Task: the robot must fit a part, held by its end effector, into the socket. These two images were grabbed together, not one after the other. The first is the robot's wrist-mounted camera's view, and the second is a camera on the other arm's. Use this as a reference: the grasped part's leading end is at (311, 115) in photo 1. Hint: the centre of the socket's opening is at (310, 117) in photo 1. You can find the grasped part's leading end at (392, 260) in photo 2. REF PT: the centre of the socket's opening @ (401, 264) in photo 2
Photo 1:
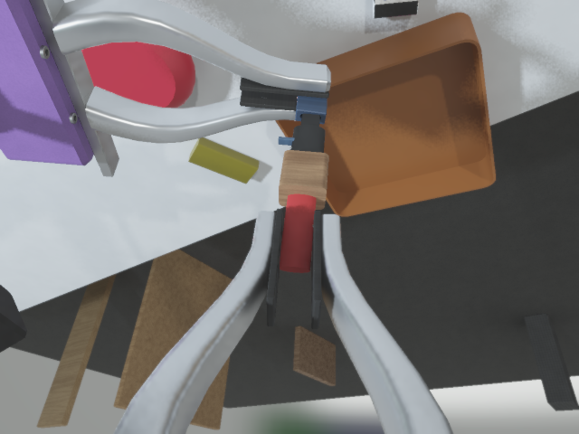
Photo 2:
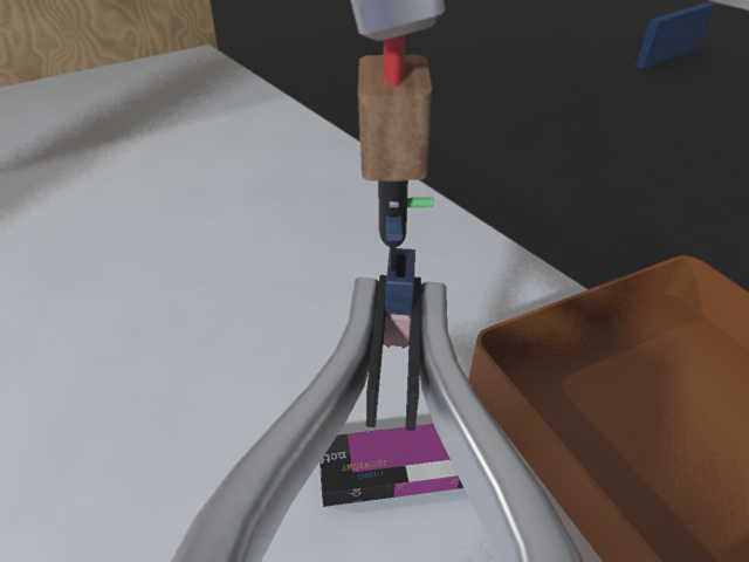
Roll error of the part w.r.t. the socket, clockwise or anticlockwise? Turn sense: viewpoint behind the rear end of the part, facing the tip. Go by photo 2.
anticlockwise

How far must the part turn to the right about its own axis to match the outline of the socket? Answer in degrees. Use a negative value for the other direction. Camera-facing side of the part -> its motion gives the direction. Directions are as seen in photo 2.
-5

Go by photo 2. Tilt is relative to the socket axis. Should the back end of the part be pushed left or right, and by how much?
Right, 2°
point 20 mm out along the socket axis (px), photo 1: (308, 151)
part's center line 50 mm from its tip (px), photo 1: (300, 207)
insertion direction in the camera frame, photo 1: [0.08, -0.82, 0.57]
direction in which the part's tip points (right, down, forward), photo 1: [0.10, -0.79, 0.60]
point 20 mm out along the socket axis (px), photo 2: (406, 194)
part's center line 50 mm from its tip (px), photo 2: (394, 48)
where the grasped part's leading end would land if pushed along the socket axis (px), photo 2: (392, 263)
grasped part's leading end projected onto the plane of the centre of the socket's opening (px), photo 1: (311, 113)
